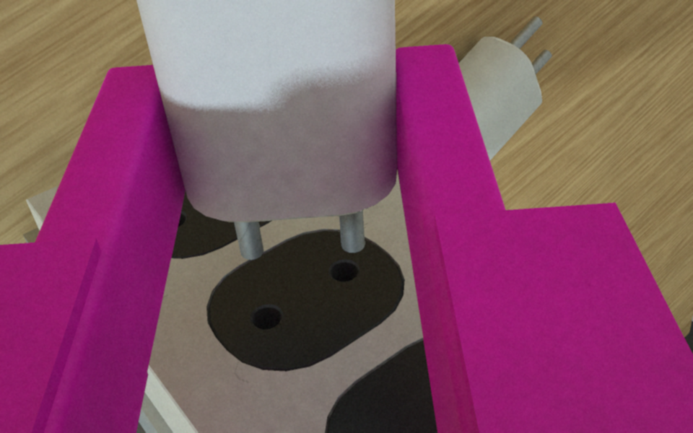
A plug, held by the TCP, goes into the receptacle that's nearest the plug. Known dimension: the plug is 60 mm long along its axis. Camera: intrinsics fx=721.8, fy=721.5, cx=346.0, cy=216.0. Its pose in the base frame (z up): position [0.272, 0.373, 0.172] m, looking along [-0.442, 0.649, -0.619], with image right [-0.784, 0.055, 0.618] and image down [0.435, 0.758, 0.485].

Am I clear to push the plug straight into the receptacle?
Not yet. Turn the plug 36° counterclockwise, as seen from its rear end. Then guide it straight in.

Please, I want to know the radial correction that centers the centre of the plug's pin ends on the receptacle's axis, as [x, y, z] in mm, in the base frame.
[0.4, 0.0, -0.1]

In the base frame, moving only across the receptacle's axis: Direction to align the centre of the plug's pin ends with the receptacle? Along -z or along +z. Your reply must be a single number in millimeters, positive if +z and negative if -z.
-0.1

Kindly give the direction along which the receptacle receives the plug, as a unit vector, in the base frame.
[0.00, 1.00, 0.00]

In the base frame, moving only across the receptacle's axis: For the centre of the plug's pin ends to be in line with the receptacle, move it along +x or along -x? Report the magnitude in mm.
+x, 0.4 mm

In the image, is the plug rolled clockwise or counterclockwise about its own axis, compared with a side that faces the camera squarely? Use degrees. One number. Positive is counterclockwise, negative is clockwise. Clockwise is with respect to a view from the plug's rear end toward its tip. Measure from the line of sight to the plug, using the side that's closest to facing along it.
-5
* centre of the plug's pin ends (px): [302, 250]
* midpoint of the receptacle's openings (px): [306, 293]
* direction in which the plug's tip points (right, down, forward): [0.06, 0.76, 0.65]
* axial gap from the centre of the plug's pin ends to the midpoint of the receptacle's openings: 11.5 mm
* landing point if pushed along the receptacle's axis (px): [308, 292]
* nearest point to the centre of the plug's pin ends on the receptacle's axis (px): [300, 250]
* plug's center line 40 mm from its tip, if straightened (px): [277, 58]
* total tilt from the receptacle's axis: 0°
